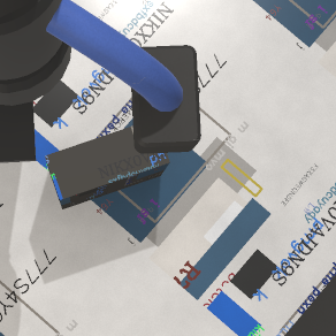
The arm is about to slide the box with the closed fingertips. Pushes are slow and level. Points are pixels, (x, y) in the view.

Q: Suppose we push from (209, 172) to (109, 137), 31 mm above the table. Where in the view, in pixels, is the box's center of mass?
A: (105, 166)

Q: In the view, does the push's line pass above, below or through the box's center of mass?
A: Above it

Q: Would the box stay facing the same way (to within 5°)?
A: No.
